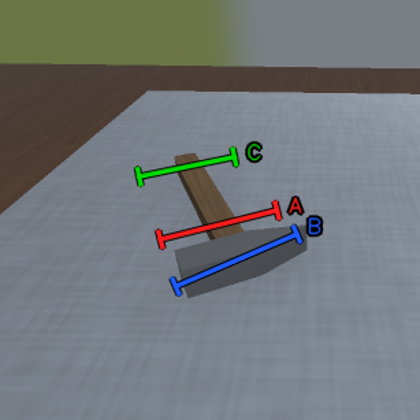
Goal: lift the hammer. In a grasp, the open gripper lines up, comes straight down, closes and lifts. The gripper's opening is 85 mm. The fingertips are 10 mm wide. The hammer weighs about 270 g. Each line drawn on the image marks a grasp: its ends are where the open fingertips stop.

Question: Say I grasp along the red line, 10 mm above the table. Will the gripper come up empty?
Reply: No.
